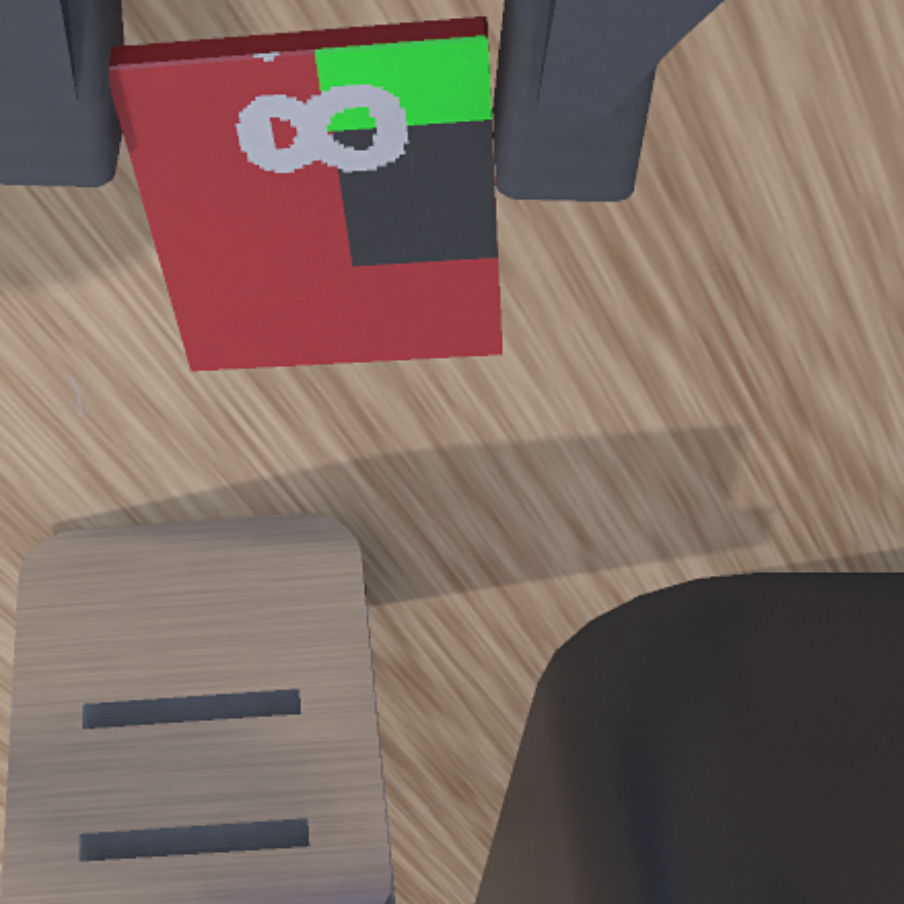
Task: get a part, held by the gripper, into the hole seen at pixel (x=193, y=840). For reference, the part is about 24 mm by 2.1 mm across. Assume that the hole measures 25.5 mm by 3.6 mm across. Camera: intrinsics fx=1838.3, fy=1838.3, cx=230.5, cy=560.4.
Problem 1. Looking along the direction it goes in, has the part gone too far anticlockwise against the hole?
No
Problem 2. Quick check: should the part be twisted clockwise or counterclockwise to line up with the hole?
counterclockwise
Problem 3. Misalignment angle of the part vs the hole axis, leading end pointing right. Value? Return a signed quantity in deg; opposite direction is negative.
5
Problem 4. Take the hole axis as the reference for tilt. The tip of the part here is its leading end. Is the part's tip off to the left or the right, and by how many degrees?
The right, 5°
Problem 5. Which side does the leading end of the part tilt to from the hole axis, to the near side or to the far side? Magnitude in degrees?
Far side, 7 deg
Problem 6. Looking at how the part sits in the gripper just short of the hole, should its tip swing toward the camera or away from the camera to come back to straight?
Its tip should swing 7° toward the camera.
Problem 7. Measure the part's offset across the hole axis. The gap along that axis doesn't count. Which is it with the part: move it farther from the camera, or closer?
Move it farther from the camera, 3.4 mm.
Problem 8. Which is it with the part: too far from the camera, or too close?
Too close to the camera, 3.4 mm.
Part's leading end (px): (345, 354)
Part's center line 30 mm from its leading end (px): (297, 65)
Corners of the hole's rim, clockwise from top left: (79, 833), (307, 818), (309, 846), (78, 862)
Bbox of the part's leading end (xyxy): [191, 334, 502, 373]
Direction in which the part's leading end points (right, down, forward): [0.15, 0.51, 0.84]
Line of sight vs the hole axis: 30 deg
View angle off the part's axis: 38 deg
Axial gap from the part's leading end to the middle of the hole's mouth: 7.59 cm
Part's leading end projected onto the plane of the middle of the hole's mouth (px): (367, 846)
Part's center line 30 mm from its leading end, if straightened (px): (330, 23)
